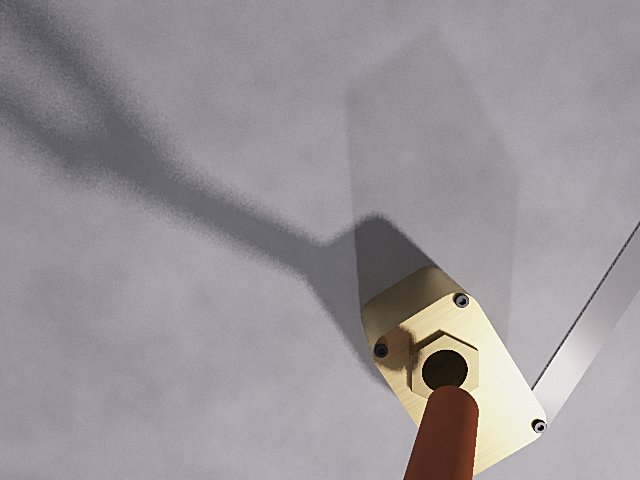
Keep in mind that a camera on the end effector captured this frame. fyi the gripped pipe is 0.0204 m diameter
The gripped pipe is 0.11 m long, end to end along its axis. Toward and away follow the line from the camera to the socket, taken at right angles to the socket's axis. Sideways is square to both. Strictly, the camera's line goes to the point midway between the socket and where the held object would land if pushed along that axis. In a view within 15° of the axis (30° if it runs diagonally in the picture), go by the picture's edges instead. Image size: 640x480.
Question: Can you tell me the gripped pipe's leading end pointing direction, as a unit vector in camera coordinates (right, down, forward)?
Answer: [0.34, -0.17, 0.93]
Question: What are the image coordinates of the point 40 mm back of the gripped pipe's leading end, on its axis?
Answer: (440, 468)
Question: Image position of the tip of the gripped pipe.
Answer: (452, 409)
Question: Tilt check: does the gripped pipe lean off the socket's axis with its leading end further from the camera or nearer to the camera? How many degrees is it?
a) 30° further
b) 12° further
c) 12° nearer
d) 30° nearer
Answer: b
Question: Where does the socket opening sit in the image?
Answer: (444, 371)
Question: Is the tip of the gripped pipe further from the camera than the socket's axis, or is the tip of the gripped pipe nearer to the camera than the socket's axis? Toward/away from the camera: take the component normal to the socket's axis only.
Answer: further
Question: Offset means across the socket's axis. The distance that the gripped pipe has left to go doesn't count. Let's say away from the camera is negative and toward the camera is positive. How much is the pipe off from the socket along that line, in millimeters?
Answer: -2.9 mm
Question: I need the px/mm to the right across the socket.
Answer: 2.3
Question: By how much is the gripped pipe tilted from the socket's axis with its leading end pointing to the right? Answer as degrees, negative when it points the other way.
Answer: 18
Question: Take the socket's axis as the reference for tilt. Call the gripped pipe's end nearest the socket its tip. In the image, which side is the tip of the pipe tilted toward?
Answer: Right
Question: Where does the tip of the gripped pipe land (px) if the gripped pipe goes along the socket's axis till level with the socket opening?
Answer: (437, 382)
